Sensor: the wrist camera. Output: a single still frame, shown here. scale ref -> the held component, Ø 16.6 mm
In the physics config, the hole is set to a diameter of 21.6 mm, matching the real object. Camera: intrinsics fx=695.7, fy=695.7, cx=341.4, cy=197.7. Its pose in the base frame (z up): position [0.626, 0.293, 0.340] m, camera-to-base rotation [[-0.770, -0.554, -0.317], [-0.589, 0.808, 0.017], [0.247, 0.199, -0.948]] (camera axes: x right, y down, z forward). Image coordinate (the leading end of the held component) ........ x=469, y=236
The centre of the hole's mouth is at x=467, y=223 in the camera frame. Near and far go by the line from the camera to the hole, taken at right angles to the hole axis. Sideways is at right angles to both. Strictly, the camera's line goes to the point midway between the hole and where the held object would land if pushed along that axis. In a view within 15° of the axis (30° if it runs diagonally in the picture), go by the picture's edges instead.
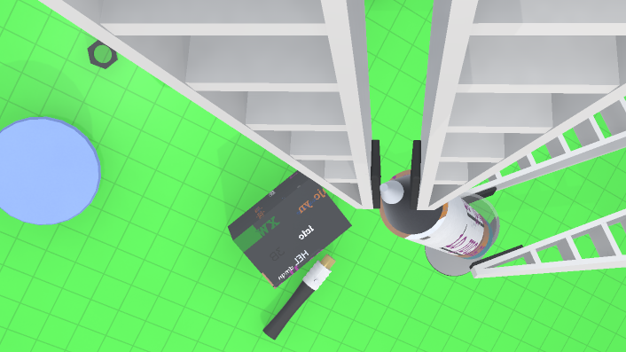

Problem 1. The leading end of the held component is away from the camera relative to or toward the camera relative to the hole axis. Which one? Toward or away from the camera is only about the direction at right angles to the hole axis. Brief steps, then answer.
Leading end at x=469, y=236, hole at x=467, y=223
Gap along the axis ≈ 6.4 mm
Pushed straight in, it lands at x=467, y=240
Its miss has a component of 14.5 px toward the camera
Scale that way ≈ 2.62 px/mm
Offset = 14.5 / 2.62 = 5.5 mm
=> Toward
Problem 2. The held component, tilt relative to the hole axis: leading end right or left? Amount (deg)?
Right, 10°
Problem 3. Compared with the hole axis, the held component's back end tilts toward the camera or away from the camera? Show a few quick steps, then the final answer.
Leading end at x=469, y=236
50 mm back along its center line: x=444, y=221
If it were straight, that would be at x=494, y=195
The difference has a component of 45.3 px toward the camera
At about 3.31 px/mm, that's 45.3 / 3.31 = 13.7 mm
Its back end leans asin(13.7 / 50) = 16° that way, so its leading end points away from the camera
=> Toward
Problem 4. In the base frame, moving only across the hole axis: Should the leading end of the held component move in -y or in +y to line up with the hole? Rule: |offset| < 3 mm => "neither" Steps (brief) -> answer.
Move right ≈ -3.0 mm, along [-0.87, -0.10, 0.48]
Move away from the camera ≈ 5.5 mm, along [-0.03, -0.97, -0.25]
y: -3.0 × -0.1 + 5.5 × -0.97 = -5.0 mm
=> -y
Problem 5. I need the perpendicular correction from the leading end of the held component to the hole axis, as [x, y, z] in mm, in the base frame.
[2.5, -5.1, -2.8]
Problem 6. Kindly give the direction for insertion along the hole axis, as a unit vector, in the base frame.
[-0.49, 0.23, -0.84]
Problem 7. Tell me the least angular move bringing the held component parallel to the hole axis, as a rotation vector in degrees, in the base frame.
[14, -8, -10]
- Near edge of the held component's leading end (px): x=460, y=254
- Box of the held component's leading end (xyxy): [449, 216, 490, 256]
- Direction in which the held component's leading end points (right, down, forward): [0.32, 0.13, 0.94]
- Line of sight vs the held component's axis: 9°
